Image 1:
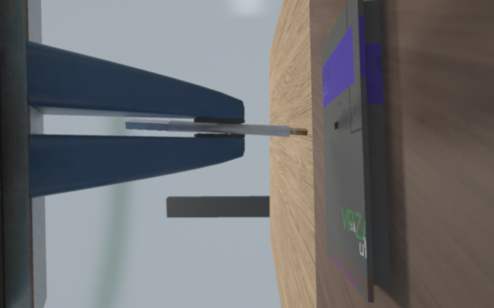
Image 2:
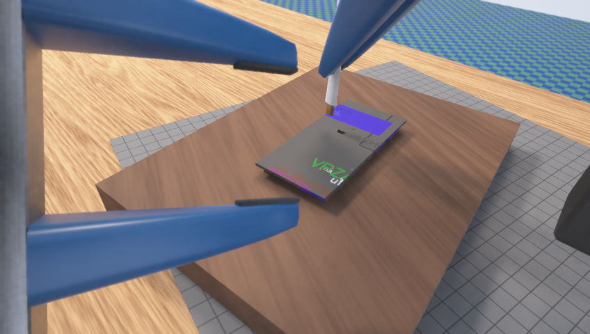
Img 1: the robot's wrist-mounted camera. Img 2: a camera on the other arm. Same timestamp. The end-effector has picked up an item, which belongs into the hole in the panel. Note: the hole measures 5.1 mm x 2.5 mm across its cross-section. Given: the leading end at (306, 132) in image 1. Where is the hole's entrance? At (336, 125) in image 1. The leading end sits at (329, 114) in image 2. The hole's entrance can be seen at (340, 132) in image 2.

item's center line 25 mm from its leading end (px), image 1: (240, 129)
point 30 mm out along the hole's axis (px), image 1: (250, 126)
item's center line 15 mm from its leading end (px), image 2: (332, 88)
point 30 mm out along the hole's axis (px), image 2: (346, 80)
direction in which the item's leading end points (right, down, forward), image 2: [-0.06, 0.81, 0.58]
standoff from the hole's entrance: 8.7 mm
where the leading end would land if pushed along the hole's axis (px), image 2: (328, 128)
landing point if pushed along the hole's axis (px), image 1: (330, 131)
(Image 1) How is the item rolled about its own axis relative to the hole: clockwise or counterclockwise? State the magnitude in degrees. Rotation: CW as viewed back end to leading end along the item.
Can't tell exactly from this view: somewhere between 39.0° clockwise and 5.0° clockwise. I'd look again from closer, or from another side.
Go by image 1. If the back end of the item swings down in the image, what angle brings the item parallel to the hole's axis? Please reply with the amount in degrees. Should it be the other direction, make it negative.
+3.4
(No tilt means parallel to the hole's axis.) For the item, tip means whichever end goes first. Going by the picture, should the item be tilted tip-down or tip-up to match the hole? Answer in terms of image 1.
tip-up
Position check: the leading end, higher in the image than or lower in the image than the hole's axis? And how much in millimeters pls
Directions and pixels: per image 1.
2.3 mm lower
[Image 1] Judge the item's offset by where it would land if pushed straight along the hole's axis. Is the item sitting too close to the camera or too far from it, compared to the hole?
Too far
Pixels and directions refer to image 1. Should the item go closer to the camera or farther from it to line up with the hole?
Closer
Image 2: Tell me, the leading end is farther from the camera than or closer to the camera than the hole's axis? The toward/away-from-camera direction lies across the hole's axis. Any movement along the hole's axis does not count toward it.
farther
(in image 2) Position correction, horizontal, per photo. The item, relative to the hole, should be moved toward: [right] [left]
Right
